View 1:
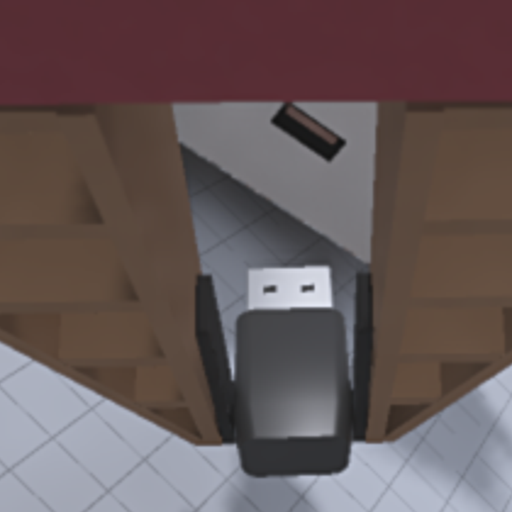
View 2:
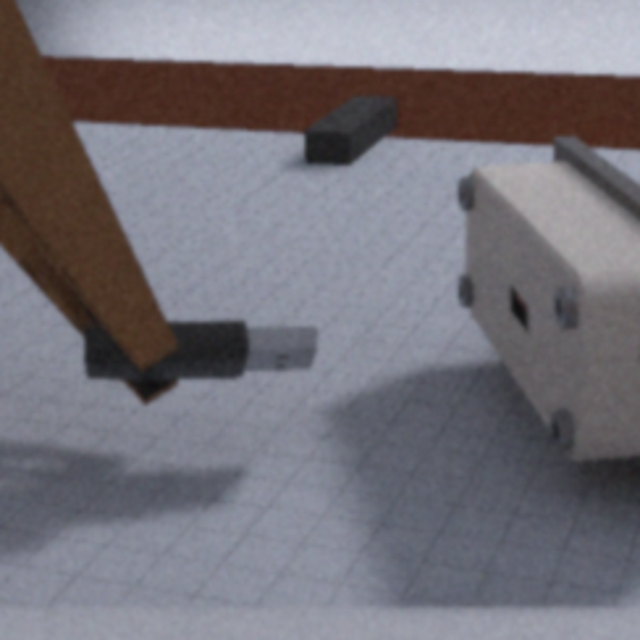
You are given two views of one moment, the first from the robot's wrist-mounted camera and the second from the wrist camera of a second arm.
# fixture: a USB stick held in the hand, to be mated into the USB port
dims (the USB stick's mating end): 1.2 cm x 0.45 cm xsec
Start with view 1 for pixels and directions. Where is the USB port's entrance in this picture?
(308,132)
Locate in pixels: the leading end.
(288,280)
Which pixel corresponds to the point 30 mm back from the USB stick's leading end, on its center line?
(293,409)
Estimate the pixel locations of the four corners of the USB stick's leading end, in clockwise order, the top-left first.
(246,268), (330,265), (330,292), (248,294)
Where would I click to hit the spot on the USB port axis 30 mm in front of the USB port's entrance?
(308,233)
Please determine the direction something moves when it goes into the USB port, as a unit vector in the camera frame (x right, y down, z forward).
[-0.03, -0.69, 0.73]
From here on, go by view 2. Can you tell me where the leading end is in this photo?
(313,348)
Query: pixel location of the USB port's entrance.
(518,308)
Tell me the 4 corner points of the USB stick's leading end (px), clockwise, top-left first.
(316,325), (318,350), (310,370), (309,346)
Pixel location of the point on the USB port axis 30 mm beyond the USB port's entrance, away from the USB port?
(349,319)
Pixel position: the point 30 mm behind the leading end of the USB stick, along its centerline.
(140,351)
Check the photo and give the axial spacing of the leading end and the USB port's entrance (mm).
36 mm
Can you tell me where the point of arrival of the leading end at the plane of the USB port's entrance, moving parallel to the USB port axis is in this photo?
(518,333)
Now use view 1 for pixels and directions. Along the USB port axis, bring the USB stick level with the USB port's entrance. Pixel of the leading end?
(291,152)
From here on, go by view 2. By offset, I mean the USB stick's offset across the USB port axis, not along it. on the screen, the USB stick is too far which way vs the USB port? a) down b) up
a
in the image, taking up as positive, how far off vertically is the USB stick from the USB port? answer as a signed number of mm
-5 mm
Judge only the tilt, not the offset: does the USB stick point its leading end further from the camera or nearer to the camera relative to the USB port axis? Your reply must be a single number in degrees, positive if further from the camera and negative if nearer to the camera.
+0.9
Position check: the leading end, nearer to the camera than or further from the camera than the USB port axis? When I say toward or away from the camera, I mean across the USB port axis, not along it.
Further
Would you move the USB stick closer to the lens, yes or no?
Yes
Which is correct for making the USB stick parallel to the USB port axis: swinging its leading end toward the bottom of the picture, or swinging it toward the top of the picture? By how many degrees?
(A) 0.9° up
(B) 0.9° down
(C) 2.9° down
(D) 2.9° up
D
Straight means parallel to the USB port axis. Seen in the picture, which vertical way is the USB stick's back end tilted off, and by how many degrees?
Up, 2.9°
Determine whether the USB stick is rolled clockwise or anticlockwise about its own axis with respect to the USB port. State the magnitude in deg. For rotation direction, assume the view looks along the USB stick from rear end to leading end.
Anticlockwise, 38.0°
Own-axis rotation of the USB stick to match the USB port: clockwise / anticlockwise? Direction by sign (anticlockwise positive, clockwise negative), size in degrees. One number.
-38.0
